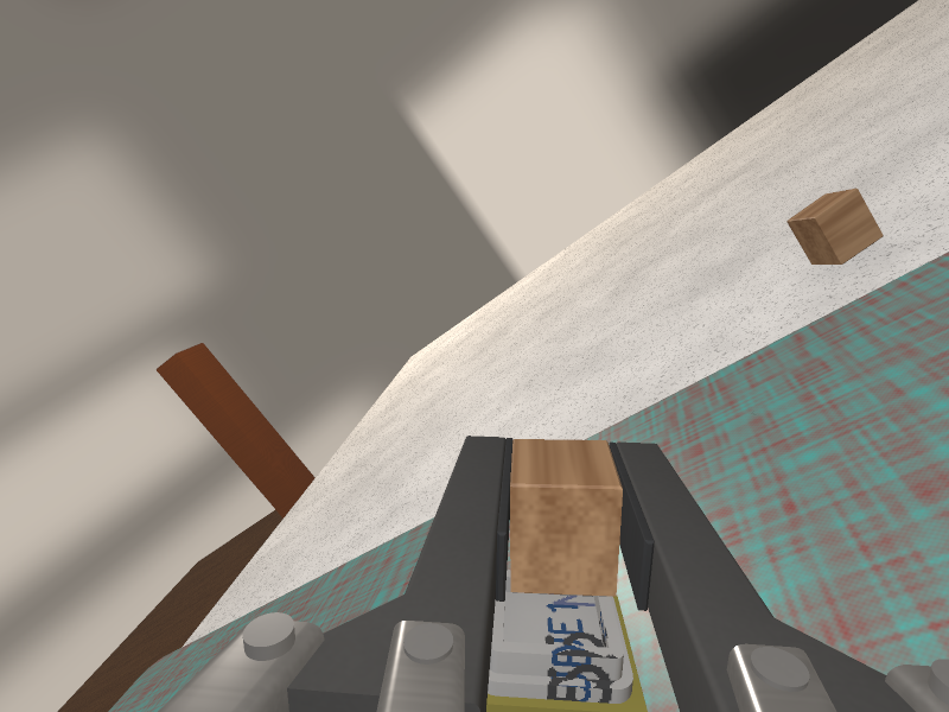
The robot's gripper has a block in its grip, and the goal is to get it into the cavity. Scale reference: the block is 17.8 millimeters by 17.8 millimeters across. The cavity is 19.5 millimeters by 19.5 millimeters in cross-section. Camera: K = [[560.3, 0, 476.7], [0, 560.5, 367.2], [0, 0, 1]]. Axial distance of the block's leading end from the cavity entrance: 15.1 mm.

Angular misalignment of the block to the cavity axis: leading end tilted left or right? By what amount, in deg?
right, 1°

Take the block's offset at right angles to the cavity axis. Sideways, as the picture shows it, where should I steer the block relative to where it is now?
Further left

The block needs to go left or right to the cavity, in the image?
Left

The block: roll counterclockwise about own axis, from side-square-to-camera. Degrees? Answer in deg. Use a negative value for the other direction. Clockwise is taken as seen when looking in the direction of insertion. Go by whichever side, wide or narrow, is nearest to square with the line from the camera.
4

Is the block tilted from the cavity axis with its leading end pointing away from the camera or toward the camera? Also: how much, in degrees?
away, 3°

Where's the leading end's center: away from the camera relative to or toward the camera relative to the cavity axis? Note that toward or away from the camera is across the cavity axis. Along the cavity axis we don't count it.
toward

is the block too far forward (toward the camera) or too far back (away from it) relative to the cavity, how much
too far forward, 6 mm
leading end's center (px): [560, 563]
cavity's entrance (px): [552, 609]
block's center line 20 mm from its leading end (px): [562, 465]
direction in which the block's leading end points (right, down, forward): [0.02, 0.95, 0.30]
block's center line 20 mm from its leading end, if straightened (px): [565, 463]
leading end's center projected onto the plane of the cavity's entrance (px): [556, 631]
